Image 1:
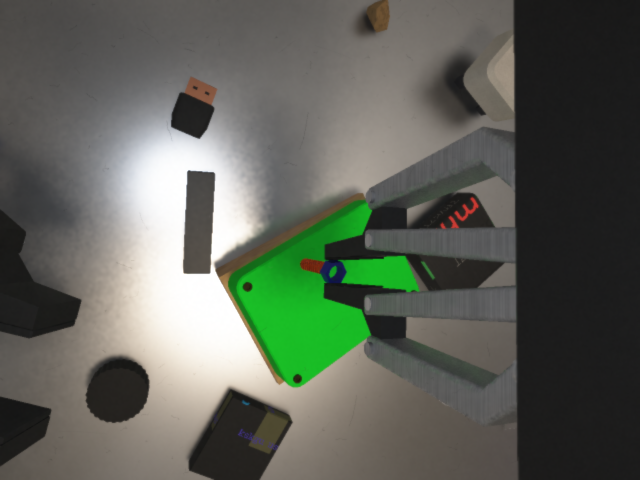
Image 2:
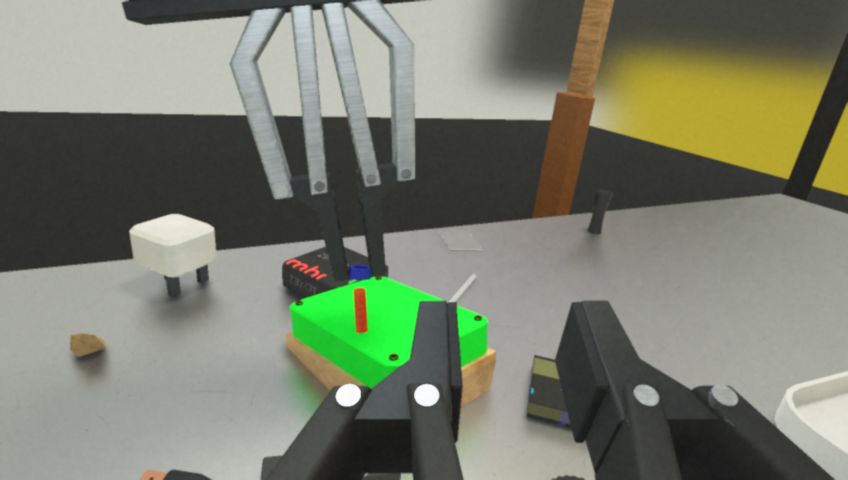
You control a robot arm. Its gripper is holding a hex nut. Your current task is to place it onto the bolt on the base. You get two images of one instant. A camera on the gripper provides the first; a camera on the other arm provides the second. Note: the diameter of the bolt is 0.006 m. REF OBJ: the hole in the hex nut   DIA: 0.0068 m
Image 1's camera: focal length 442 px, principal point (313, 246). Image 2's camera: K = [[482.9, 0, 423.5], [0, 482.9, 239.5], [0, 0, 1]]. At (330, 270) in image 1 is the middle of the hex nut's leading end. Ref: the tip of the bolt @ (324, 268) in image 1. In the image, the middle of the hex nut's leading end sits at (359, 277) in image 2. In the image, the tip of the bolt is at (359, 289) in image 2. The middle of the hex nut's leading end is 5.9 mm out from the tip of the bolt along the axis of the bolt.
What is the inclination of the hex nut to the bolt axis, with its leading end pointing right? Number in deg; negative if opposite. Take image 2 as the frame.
-8
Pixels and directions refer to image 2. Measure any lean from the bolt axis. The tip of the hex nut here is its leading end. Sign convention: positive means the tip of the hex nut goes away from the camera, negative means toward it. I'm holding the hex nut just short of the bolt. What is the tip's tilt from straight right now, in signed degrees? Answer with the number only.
-5
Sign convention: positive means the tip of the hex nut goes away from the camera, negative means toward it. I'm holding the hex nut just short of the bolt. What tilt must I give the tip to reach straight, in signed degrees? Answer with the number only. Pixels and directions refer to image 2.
5
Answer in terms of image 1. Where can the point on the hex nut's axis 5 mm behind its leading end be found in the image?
(336, 273)
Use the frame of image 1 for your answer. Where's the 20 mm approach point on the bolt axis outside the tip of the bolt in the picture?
(345, 273)
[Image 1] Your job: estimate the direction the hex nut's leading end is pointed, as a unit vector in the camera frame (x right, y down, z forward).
[-0.49, -0.20, 0.85]
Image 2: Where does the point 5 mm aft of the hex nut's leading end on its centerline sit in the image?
(360, 267)
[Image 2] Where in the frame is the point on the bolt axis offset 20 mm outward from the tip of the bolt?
(357, 248)
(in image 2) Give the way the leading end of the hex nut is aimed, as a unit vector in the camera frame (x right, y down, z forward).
[-0.11, 0.98, 0.17]
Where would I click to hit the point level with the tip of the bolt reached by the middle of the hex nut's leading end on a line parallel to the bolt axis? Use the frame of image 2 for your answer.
(360, 289)
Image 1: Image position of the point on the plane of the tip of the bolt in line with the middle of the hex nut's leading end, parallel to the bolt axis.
(324, 269)
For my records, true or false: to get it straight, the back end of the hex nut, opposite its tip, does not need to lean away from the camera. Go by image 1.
True
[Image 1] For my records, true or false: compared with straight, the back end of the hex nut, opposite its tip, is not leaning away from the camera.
False
